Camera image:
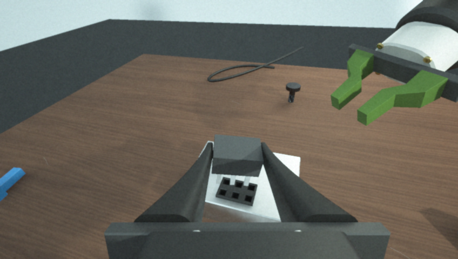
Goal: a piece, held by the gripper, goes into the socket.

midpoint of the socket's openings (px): (236, 189)
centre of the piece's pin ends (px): (232, 177)
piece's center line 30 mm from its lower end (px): (236, 154)
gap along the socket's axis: 16.0 mm
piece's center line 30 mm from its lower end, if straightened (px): (231, 152)
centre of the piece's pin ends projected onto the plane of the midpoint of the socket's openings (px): (232, 188)
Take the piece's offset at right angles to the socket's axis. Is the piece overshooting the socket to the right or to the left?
left
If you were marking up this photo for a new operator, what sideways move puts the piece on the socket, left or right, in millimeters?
Right, 4.1 mm
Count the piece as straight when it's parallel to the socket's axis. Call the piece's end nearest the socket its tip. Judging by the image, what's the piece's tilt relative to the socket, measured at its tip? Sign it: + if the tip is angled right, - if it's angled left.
-9°
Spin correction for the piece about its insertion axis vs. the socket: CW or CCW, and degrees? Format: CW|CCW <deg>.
CW 17
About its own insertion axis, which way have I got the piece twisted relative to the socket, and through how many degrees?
Counterclockwise, through 17 degrees.
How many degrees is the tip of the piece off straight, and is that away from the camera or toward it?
3°, away from the camera
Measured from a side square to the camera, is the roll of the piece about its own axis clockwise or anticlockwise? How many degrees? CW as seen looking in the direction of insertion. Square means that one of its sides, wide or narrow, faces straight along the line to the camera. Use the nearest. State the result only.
anticlockwise, 10°
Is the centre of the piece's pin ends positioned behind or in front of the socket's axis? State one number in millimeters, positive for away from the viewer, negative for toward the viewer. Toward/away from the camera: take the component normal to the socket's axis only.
1.2
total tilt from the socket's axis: 9°
